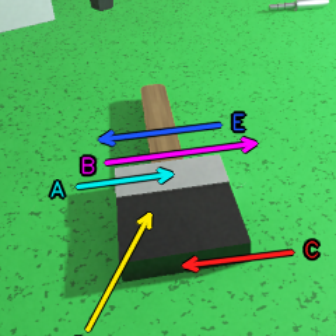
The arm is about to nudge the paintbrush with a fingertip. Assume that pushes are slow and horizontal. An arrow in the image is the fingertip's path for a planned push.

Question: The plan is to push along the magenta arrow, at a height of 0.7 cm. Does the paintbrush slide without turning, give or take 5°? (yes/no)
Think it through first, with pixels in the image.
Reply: The push goes from (106, 162) to (254, 143).
In the image, it goes mostly right.
The center of mass is at (169, 175).
The push's line passes above the center of mass.
Pushing right, above the center of mass, turns it clockwise.
Answer: no
